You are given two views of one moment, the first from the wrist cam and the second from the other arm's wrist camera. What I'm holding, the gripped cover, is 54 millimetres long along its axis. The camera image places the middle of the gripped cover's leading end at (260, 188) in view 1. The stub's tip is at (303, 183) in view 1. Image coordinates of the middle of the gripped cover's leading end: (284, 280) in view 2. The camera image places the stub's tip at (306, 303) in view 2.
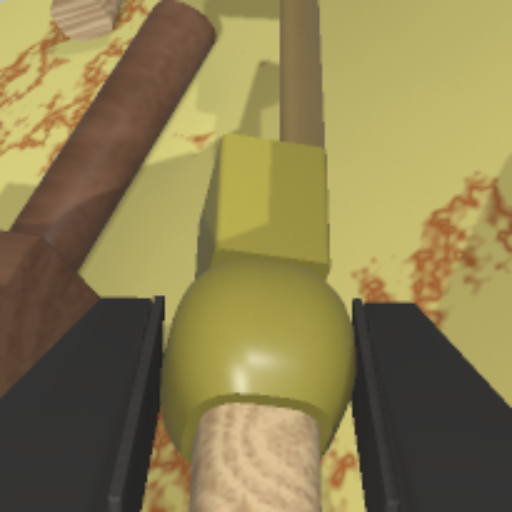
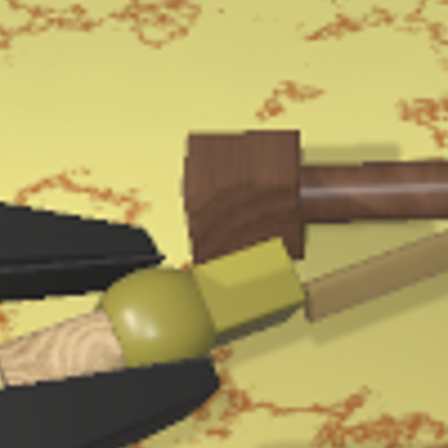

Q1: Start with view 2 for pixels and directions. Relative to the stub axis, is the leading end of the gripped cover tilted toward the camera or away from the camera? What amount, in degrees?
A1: 0 deg
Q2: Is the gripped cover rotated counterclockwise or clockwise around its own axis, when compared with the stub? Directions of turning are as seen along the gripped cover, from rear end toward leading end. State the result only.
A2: Clockwise
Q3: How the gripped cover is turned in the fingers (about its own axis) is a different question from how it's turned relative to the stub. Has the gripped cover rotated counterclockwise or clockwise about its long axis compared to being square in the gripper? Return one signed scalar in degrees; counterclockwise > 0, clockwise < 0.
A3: -11
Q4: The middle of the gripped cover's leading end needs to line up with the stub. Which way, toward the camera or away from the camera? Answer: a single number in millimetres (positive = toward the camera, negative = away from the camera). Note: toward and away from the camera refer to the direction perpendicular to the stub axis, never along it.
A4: 1
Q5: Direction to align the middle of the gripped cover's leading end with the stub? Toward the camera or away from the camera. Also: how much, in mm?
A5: Toward, 1 mm
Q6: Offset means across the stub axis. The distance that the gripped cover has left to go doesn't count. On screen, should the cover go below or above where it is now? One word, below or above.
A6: below
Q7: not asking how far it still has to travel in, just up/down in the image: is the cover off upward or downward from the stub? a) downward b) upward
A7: b
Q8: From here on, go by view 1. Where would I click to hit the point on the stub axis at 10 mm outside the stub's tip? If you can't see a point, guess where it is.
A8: (305, 244)
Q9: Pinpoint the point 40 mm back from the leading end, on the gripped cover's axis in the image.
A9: (254, 489)
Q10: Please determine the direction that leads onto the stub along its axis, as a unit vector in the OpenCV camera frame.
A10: [0.00, -0.66, 0.75]
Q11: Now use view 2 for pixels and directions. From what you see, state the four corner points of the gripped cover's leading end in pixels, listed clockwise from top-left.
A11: (280, 235), (308, 299), (287, 321), (262, 261)
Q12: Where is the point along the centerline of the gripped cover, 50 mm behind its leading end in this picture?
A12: (27, 372)
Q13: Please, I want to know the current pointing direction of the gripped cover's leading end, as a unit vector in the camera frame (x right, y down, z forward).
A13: [0.86, -0.36, 0.36]
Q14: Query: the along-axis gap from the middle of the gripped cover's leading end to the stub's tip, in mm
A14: 2 mm
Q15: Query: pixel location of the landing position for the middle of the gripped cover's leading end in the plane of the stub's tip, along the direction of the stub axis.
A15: (295, 276)
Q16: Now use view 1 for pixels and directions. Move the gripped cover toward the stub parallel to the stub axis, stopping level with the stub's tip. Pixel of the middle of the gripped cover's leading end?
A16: (260, 174)
